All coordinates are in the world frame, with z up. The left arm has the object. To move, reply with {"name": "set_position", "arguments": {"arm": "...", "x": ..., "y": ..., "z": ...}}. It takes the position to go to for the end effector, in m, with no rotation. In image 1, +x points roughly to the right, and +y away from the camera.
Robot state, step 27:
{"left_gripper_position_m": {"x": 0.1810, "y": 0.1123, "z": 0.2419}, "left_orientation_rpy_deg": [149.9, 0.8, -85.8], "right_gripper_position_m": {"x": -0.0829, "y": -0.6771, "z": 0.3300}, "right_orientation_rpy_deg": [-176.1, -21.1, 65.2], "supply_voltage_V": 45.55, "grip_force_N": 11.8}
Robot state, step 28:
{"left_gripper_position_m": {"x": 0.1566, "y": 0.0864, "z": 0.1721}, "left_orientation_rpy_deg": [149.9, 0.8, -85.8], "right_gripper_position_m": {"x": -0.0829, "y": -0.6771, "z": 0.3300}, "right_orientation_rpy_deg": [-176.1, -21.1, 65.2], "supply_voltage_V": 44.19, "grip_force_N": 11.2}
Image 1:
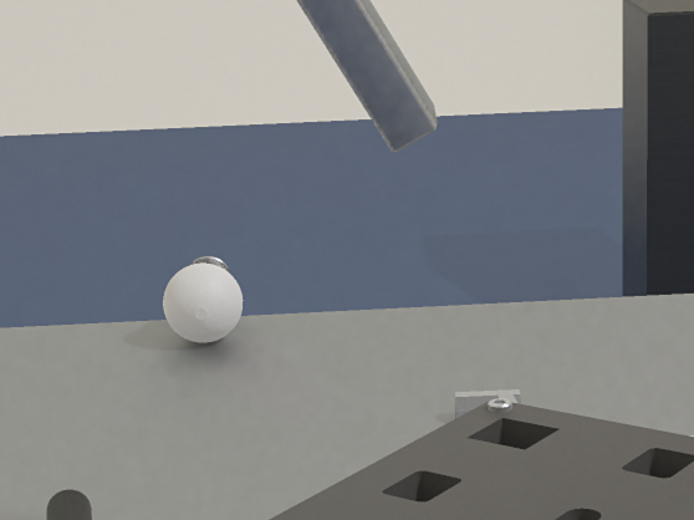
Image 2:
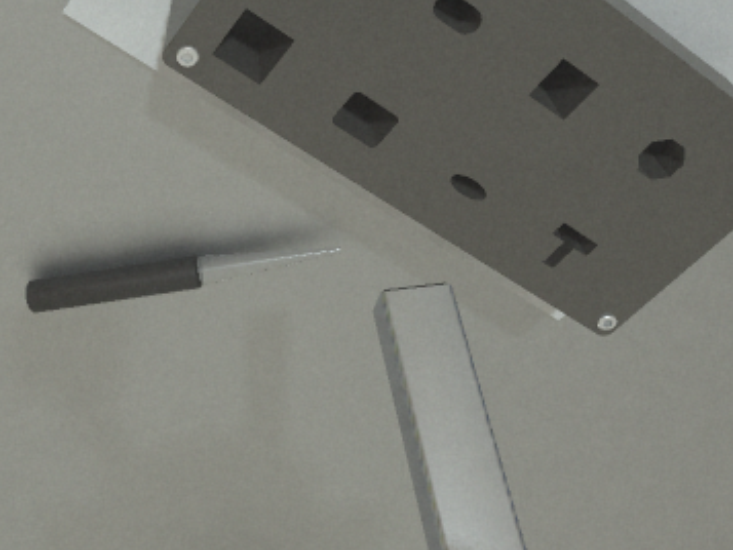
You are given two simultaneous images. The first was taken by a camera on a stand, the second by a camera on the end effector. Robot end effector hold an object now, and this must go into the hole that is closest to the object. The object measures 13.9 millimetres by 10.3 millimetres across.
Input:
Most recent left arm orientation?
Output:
[149.9, 0.8, -85.8]

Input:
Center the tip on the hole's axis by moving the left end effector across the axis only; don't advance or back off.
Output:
{"name": "set_position", "arguments": {"arm": "left", "x": 0.1558, "y": 0.0864, "z": 0.1721}}
